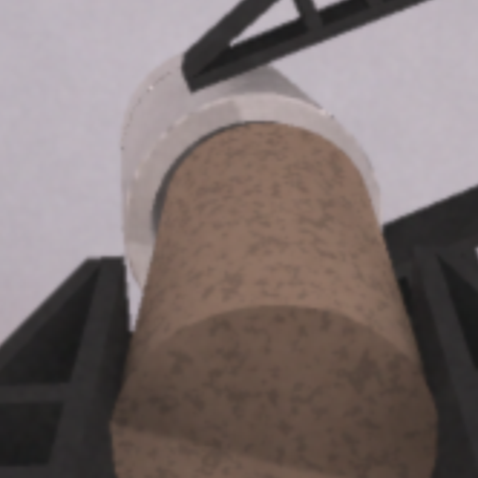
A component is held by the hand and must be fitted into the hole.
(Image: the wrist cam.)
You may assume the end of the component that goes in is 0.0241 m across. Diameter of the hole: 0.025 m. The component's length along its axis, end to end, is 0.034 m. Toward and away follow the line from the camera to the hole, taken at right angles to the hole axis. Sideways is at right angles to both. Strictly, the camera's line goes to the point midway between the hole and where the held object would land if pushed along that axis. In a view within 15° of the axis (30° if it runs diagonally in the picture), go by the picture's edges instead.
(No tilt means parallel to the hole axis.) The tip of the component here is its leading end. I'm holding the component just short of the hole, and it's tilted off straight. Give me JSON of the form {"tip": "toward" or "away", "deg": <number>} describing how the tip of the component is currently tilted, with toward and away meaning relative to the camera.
{"tip": "toward", "deg": 10}
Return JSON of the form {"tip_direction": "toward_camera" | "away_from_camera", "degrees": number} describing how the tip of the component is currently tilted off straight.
{"tip_direction": "toward_camera", "degrees": 10}
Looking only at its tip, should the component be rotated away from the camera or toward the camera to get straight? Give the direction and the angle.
Away from the camera, 10°
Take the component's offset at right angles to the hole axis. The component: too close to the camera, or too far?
Too close
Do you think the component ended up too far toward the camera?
Yes
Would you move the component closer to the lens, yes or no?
No
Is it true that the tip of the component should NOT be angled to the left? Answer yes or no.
no
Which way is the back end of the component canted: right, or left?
It's canted left.
